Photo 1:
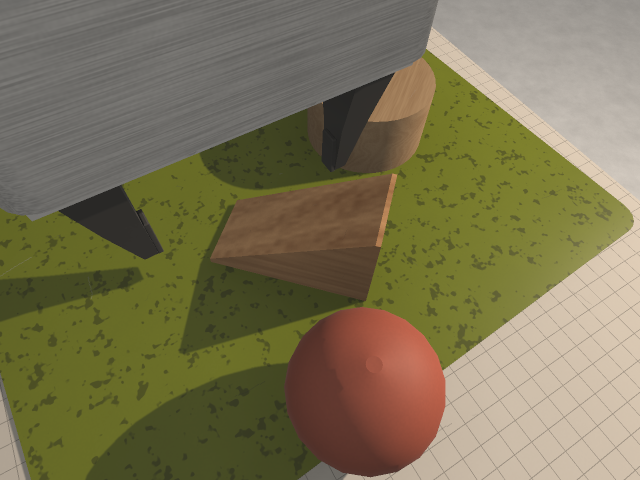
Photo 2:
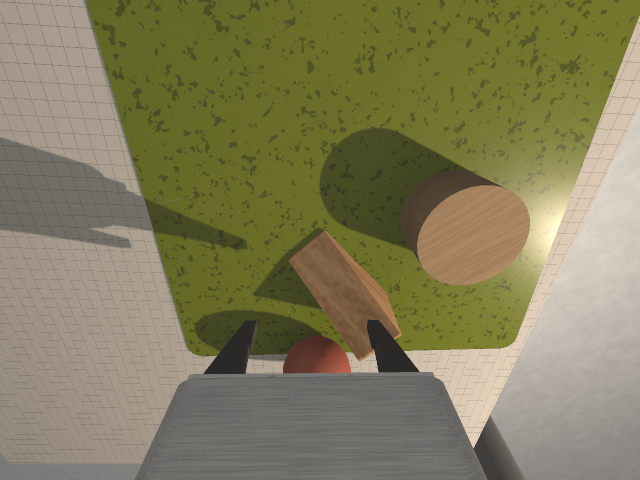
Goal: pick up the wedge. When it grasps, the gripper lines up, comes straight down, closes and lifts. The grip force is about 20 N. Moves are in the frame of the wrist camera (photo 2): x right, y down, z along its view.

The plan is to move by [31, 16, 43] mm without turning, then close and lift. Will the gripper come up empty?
Yes.
